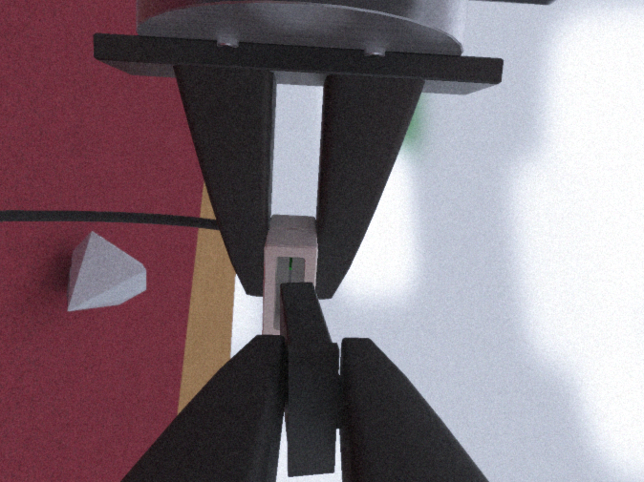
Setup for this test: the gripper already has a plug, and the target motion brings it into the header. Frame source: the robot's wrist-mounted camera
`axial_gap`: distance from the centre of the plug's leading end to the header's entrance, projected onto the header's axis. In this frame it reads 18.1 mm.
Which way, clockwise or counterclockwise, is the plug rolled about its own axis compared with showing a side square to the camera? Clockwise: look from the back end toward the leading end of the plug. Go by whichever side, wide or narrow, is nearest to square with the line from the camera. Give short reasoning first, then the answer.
Across its leading end, its midline runs from (279, 327) to (312, 326)
Square to the camera, that would run from (279, 330) to (312, 323)
So it's rolled about 10° clockwise
Final answer: clockwise
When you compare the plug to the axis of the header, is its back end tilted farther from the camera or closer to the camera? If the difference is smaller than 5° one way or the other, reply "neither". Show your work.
Leading end at (296, 326)
20 mm back along its center line: (308, 392)
If it were straight, that would be at (294, 398)
The difference has a component of 6.1 px closer to the camera
At about 5.19 px/mm, that's 6.1 / 5.19 = 1.2 mm
Its back end leans asin(1.2 / 20) = 3° that way, so its leading end points farther from the camera
Final answer: neither
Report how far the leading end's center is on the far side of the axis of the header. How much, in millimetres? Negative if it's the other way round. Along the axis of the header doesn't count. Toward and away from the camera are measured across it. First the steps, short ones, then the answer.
Leading end at (296, 326), header at (288, 294)
Gap along the axis ≈ 18.1 mm
Pushed straight in, it lands at (297, 284)
Its miss has a component of 10.4 px closer to the camera
Scale that way ≈ 3.67 px/mm
Offset = 10.4 / 3.67 = 2.8 mm
Final answer: -2.8
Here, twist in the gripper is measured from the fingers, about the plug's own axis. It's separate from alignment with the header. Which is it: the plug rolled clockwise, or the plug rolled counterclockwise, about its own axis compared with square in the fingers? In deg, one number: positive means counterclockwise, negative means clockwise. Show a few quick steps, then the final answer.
Across its leading end, its midline runs from (279, 327) to (312, 326)
Square in the fingers, that would run from (279, 327) to (312, 326)
So it's rolled about 0°
Final answer: 0
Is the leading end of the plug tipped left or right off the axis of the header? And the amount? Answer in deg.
left, 6°
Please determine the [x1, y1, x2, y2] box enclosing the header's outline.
[273, 256, 305, 331]
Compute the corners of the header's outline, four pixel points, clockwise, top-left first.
(275, 256), (305, 257), (301, 331), (273, 329)
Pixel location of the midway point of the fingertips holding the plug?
(312, 371)
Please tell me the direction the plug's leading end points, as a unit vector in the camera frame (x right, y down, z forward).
[-0.13, -0.25, 0.96]
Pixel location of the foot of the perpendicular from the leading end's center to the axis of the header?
(286, 338)
